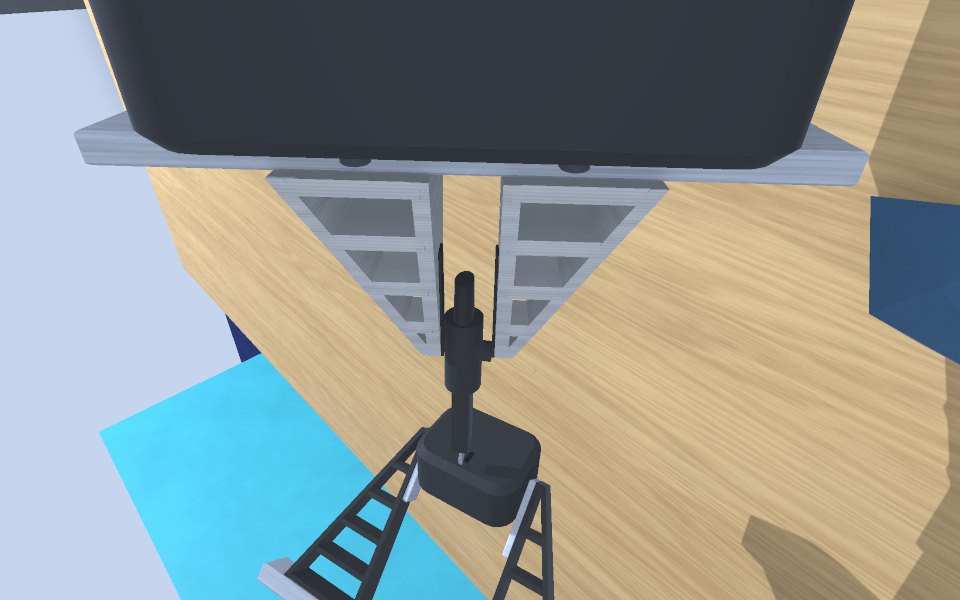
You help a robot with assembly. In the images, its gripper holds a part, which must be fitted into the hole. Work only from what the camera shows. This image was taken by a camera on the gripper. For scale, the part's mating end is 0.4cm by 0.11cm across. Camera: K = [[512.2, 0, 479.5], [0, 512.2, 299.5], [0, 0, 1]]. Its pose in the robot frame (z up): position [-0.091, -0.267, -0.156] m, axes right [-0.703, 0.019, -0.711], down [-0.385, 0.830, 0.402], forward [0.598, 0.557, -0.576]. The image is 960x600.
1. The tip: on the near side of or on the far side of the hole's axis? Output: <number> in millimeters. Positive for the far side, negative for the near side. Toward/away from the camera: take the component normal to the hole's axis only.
-3

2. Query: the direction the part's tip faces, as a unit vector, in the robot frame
[0.01, 1.00, 0.06]

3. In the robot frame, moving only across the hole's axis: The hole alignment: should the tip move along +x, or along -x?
+x

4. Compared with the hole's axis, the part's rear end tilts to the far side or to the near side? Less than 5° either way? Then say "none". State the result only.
none

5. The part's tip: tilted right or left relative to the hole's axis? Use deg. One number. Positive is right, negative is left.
0

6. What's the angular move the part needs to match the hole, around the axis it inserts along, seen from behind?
22 degrees clockwise
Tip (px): x=461, y=459
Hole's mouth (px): x=469, y=457
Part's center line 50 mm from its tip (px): x=464, y=311
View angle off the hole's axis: 41°
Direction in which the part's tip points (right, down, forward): [-0.03, 0.85, 0.53]
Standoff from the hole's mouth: 2 mm
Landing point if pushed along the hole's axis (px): x=461, y=465
